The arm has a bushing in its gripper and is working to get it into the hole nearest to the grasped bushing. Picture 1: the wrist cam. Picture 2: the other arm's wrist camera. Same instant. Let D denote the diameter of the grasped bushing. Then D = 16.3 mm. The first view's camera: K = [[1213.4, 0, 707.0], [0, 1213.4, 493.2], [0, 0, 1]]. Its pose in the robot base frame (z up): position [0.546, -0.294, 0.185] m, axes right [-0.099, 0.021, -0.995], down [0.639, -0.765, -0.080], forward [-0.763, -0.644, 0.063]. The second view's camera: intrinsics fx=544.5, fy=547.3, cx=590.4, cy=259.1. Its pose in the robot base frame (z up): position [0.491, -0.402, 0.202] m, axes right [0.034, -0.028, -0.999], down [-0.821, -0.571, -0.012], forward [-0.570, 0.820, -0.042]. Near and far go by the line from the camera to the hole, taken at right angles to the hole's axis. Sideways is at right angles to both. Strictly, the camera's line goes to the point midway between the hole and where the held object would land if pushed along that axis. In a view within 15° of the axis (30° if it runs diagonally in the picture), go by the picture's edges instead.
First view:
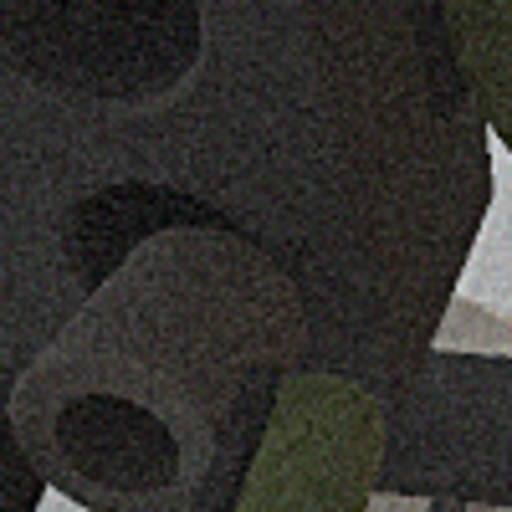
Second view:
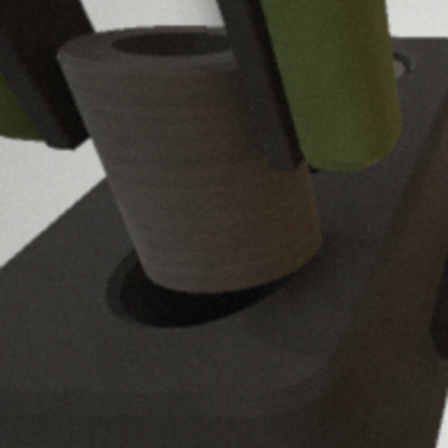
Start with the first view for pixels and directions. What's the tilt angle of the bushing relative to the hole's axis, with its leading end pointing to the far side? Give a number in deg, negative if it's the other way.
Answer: 11
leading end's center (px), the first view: (214, 310)
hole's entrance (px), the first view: (175, 275)
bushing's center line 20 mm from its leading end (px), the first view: (122, 439)
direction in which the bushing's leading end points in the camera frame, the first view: [0.03, -0.61, 0.79]
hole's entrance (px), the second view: (213, 259)
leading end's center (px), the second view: (238, 247)
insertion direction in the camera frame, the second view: [-0.02, 0.74, 0.68]
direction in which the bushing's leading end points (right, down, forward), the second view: [-0.10, 0.84, 0.53]
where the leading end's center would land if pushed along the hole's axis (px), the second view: (249, 267)
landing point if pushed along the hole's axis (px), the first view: (227, 290)
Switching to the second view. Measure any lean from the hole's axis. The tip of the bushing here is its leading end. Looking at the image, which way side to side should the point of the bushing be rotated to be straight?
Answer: Right
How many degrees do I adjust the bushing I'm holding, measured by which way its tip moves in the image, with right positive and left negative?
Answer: 10°
